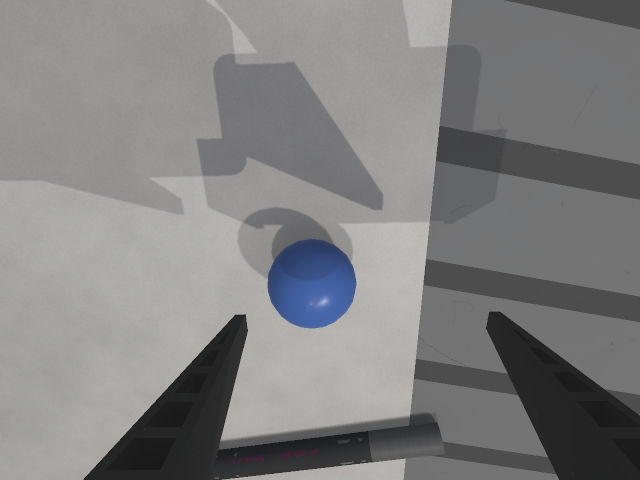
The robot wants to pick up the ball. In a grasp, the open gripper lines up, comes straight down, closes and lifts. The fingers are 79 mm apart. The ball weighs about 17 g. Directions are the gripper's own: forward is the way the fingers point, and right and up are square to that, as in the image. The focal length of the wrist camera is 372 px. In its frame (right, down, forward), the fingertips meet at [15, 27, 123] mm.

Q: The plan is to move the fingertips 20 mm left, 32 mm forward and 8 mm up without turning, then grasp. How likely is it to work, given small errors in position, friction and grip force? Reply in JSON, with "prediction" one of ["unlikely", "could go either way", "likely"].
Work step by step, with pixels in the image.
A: Open fingertips: [212, 257] and [408, 254]
Their height above the table: 22 mm
Way in: clear.
The fingers overlap it by 11 mm from their tips.
They meet a corner or a slope.
That's too steep for friction to hold.
Answer: {"prediction": "unlikely"}
